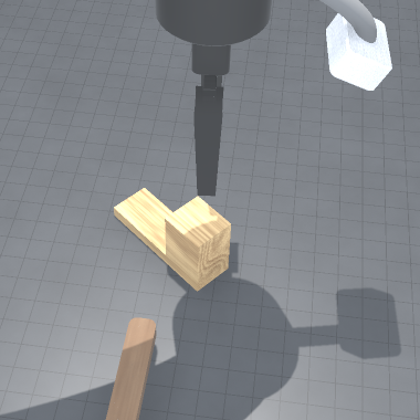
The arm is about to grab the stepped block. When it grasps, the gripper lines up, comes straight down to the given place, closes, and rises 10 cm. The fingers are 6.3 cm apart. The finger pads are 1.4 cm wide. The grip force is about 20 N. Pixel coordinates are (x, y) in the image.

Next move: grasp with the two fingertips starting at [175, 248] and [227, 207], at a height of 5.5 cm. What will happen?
It's held firmly, and lifts cleanly.
